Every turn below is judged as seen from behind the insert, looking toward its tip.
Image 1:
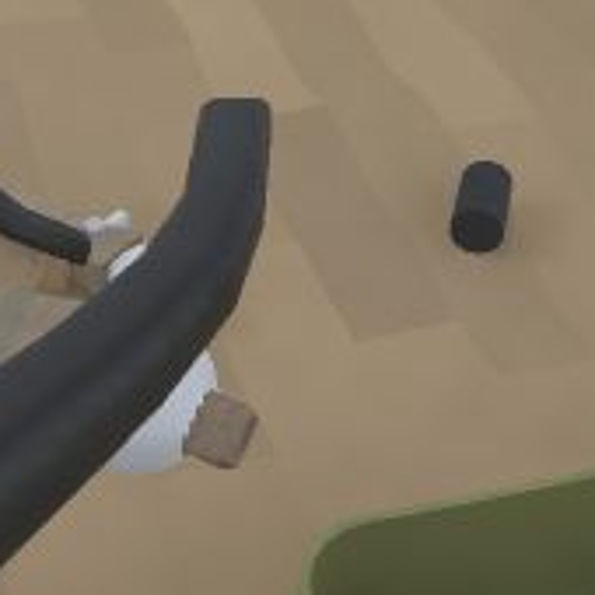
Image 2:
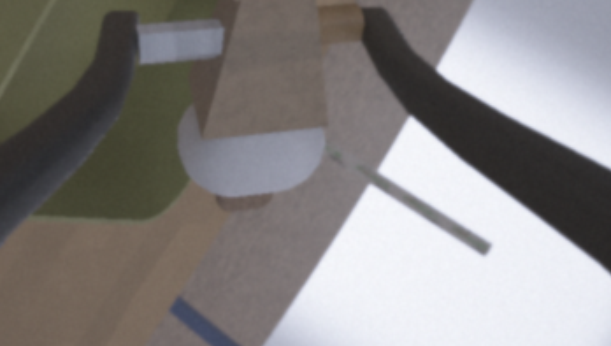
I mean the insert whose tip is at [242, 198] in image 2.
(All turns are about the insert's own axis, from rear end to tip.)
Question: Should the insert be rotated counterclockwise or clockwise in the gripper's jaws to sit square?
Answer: Clockwise
